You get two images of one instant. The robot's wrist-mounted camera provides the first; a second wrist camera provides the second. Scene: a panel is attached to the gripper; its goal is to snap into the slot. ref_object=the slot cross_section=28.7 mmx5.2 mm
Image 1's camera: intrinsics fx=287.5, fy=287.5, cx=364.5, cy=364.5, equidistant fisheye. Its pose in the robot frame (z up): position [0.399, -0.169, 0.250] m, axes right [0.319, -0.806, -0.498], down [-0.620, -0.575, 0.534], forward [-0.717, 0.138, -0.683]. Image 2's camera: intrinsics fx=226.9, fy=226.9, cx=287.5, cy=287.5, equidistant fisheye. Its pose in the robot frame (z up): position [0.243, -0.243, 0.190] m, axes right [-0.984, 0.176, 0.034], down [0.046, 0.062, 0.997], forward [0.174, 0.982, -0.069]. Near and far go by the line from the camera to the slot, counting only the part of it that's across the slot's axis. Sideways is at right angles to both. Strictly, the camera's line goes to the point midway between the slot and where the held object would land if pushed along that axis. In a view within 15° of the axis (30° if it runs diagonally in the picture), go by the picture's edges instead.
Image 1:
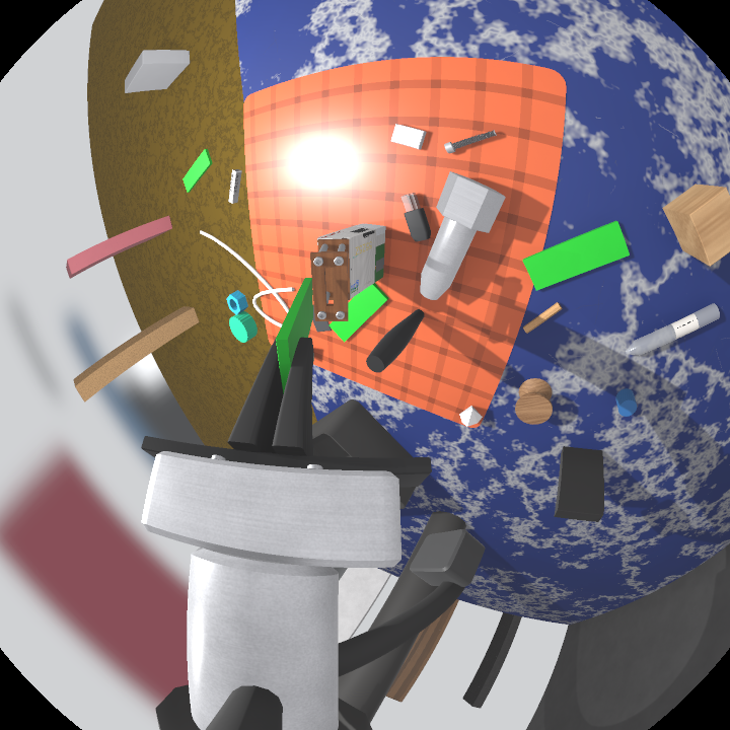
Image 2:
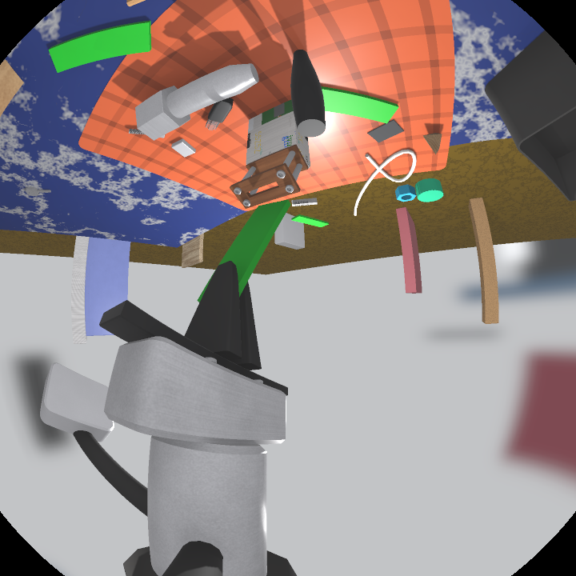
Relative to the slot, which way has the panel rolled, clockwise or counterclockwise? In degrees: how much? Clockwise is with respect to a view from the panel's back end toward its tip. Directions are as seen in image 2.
Clockwise, 2 degrees
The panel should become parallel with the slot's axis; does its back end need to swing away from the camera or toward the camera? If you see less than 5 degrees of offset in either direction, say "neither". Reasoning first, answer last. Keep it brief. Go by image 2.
Tip at (274, 204)
50 mm back along its center line: (244, 251)
If it were straight, that would be at (252, 253)
The difference has a component of 2.7 px away from the camera
At about 0.9 px/mm, that's 2.7 / 0.9 = 3.0 mm
Its back end leans asin(3.0 / 50) = 3° that way, so its tip points toward the camera
So: neither
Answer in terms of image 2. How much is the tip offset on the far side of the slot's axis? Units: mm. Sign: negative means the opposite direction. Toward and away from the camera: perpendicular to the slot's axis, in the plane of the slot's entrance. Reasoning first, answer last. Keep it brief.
Image 2: tip at (274, 204), slot at (262, 189)
Image 1: tip at (309, 297), slot at (329, 287)
Let g be the gap along the axis, d the offset away from image 2's camera, and s the offset to the right in image 2
s ≈ 13.7 mm
In image 2 it looks 5.8 mm out along the axis: 0.63 g + 0.77 d - 0.05 s = 5.8
In image 1 it looks 9.7 mm out along the axis: 0.4 g - 0.56 d + 0.73 s = 9.7
Solving: g = 5.1 mm, d = 4.2 mm
So: 4.2
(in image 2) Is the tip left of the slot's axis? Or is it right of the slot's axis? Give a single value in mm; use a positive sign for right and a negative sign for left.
13.7
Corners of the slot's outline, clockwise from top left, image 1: (324, 268), (332, 267), (333, 305), (326, 306)
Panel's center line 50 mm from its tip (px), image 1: (298, 327)
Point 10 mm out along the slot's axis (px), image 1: (327, 293)
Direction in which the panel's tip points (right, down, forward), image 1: [-0.06, -0.53, 0.85]
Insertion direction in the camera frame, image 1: [-0.01, -0.62, 0.78]
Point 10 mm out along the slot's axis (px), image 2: (257, 197)
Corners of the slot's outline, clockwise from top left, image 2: (245, 192), (276, 181), (279, 187), (249, 197)
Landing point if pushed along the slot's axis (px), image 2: (275, 201)
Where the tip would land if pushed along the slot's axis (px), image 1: (310, 294)
